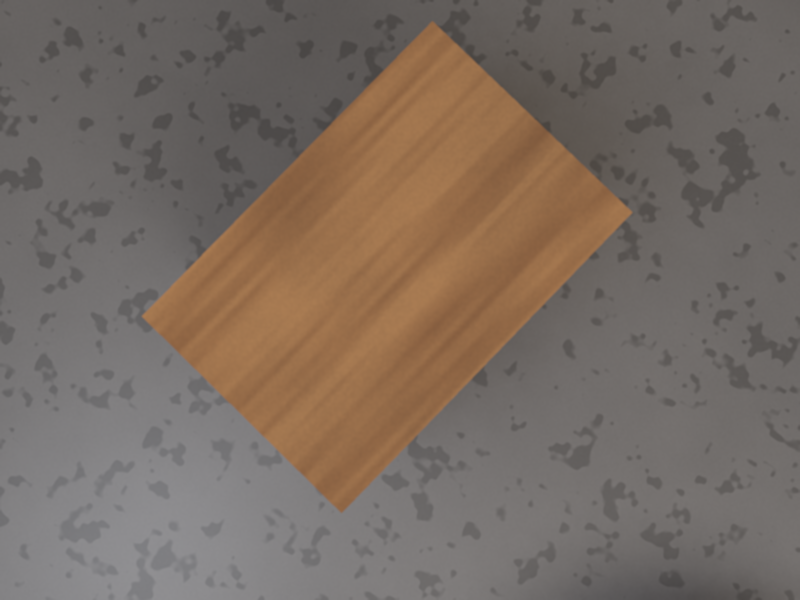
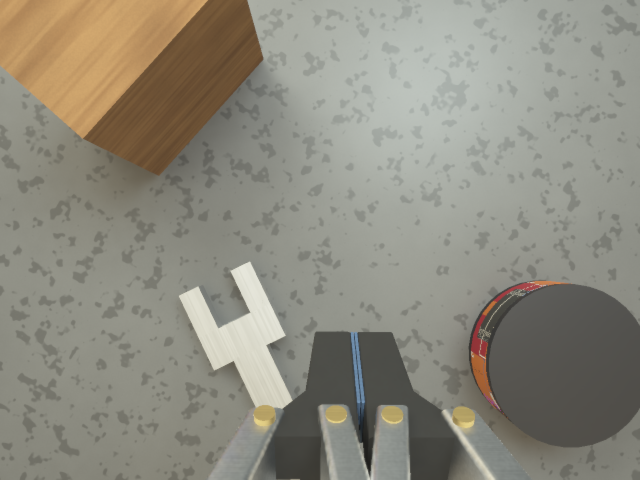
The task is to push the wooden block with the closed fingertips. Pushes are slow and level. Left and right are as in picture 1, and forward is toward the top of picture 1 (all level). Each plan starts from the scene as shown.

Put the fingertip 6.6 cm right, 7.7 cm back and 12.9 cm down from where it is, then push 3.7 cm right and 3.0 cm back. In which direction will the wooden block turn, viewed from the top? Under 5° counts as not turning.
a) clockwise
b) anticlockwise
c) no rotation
a

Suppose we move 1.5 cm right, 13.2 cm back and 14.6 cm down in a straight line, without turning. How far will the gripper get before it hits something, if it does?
About 18.6 cm

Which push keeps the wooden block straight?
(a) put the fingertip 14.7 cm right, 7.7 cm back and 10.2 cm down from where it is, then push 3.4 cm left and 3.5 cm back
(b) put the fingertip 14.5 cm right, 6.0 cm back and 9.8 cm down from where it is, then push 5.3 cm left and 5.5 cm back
(a)
